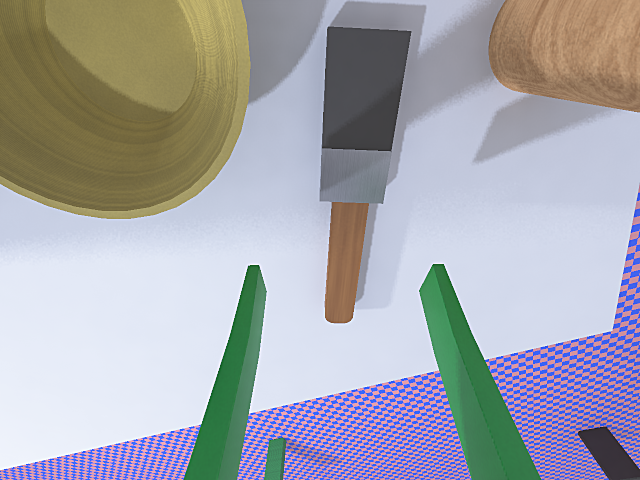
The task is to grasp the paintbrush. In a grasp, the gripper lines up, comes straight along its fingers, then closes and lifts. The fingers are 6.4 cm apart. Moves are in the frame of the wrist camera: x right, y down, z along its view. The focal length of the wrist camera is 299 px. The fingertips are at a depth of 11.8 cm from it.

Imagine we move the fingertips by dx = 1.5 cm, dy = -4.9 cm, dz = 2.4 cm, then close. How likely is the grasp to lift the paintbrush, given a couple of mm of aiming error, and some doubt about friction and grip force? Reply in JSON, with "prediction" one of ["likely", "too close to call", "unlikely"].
{"prediction": "likely"}
